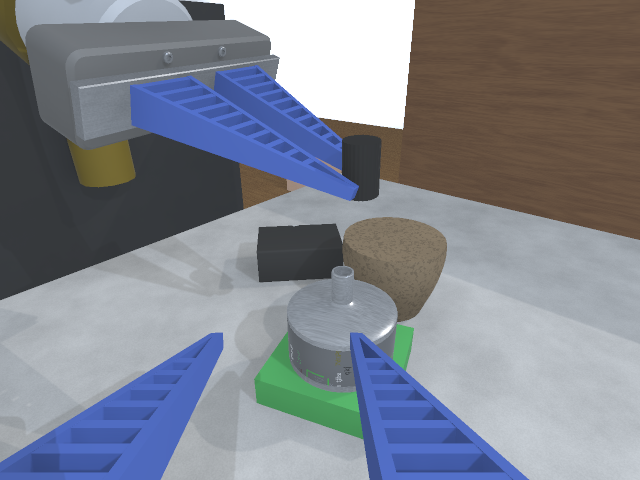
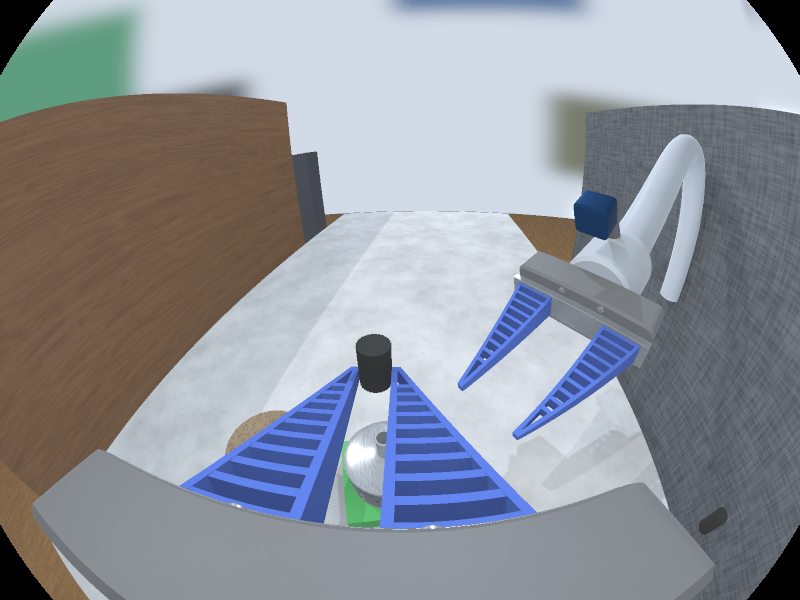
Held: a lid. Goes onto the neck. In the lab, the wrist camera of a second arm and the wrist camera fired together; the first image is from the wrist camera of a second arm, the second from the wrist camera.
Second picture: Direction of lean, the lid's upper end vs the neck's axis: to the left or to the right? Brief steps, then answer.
Bottom at (376, 381)
20 mm back along its center line: (373, 351)
If it were straight, that would be at (371, 351)
The difference has a component of 2.3 px to the right
At about 2.19 px/mm, that's 2.3 / 2.19 = 1.1 mm
Its upper end leans asin(1.1 / 20) = 3° that way, so its bottom points to the left
=> Right

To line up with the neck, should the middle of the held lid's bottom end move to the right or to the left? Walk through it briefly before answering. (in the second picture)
Bottom at (376, 381), neck at (383, 437)
Gap along the axis ≈ 42.0 mm
Pushed straight on, it lands at (384, 427)
Its miss has a component of 1.9 px to the right
Scale that way ≈ 1.68 px/mm
Offset = 1.9 / 1.68 = 1.1 mm
=> Left

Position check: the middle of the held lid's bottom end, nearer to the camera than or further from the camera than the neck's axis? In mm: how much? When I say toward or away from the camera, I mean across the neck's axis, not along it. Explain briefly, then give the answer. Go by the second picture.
The second picture: bottom at (376, 381), neck at (383, 437)
The first picture: bottom at (360, 193), neck at (342, 271)
Let g be the gap along the axis, d the offset away from the second picture's camera, and s the offset to the right in the second picture
s ≈ 1.1 mm
In the second picture it looks 28.7 mm out along the axis: 0.54 g + 0.84 d - 0.01 s = 28.7
In the first picture it looks 34.2 mm out along the axis: 0.85 g - 0.15 d - 0.5 s = 34.2
Solving: g = 42.1 mm, d = 7.1 mm
=> Further, 7.1 mm

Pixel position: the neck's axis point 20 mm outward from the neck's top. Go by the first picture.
(343, 235)

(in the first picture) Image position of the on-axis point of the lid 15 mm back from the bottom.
(361, 160)

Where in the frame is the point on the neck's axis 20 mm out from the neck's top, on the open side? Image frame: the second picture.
(380, 418)

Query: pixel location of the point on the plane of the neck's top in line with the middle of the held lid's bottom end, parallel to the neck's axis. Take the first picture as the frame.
(356, 275)
